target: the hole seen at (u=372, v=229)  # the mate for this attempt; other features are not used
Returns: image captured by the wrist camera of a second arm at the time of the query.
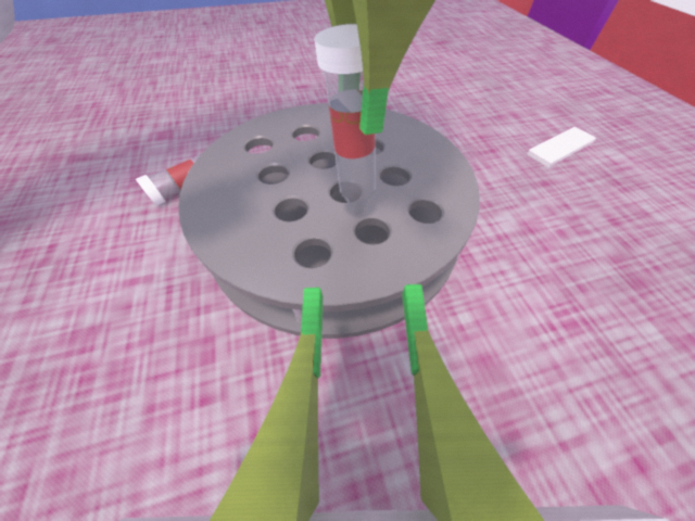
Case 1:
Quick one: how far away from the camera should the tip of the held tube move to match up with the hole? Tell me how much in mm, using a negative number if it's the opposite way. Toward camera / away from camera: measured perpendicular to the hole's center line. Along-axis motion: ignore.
-11
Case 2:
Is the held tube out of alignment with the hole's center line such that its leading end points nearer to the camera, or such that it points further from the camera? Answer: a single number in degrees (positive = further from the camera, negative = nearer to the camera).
0
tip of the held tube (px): (359, 210)
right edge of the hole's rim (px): (390, 230)
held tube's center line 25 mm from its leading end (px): (356, 172)
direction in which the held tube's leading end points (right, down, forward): [0.06, 0.57, 0.82]
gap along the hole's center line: 2 mm
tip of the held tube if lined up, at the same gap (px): (372, 226)
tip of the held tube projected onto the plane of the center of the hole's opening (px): (358, 214)
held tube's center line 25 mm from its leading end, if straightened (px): (359, 172)
